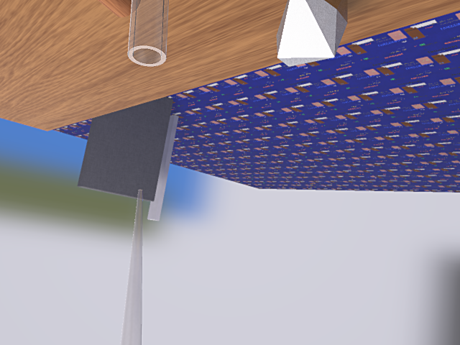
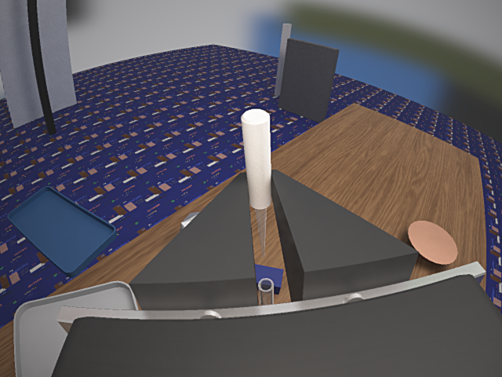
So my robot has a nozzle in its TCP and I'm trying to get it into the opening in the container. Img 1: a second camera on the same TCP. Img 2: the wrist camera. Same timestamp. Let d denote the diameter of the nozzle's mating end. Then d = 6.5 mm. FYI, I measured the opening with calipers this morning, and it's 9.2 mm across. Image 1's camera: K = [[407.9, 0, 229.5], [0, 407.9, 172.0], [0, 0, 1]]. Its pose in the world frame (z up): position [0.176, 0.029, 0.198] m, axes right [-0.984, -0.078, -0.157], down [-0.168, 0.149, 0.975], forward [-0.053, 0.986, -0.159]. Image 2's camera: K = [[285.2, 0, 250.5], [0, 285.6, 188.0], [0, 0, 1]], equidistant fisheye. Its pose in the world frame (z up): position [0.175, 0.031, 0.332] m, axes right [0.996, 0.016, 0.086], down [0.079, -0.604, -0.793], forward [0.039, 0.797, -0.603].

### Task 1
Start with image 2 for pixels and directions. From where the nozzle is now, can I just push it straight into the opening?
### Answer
Yes. It's lined up and straight, so guide it straight in.
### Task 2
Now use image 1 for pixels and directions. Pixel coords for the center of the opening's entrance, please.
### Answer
(147, 56)
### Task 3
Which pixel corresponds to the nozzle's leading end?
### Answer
(140, 190)
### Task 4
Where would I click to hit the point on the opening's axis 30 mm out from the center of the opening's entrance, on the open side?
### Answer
(141, 143)
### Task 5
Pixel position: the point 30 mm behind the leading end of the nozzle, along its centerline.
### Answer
(133, 297)
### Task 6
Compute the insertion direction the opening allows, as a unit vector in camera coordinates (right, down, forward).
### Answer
[0.00, -0.96, 0.28]
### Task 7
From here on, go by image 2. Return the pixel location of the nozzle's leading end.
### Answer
(263, 256)
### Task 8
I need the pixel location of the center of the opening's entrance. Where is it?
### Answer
(265, 284)
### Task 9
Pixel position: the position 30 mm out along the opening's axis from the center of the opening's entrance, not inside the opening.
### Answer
(264, 266)
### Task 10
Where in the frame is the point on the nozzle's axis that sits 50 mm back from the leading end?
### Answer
(260, 205)
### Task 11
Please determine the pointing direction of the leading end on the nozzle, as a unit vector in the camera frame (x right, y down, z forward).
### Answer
[0.06, 0.71, 0.70]
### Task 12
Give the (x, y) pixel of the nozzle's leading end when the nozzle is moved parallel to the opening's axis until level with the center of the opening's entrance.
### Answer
(265, 285)
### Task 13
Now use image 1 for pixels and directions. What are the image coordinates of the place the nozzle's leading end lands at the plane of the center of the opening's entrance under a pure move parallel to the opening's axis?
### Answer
(148, 55)
